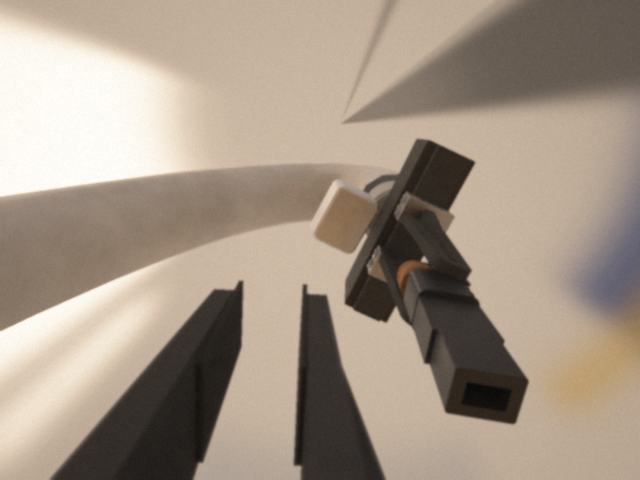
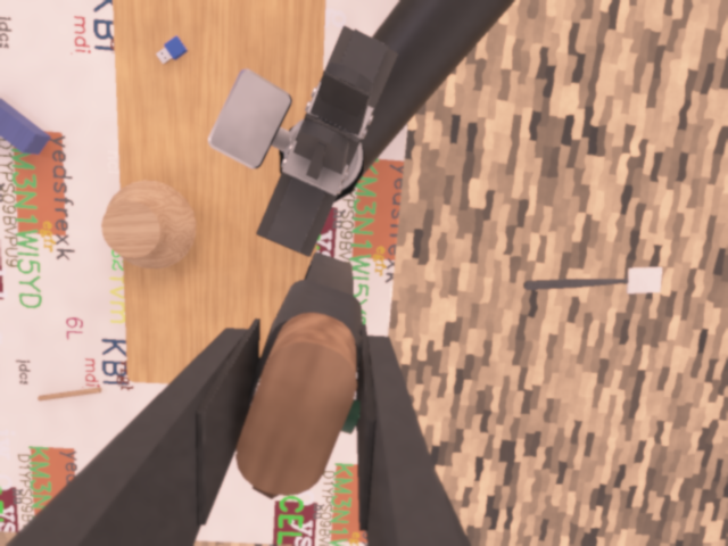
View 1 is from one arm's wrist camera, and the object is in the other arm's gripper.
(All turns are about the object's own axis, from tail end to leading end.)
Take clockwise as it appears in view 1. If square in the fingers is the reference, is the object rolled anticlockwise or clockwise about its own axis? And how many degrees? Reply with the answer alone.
16.6° anticlockwise
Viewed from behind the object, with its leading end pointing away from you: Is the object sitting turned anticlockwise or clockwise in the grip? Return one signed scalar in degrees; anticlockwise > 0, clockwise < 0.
-16.6
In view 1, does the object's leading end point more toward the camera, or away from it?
Toward
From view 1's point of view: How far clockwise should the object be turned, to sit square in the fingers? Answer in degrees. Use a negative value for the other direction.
16.6
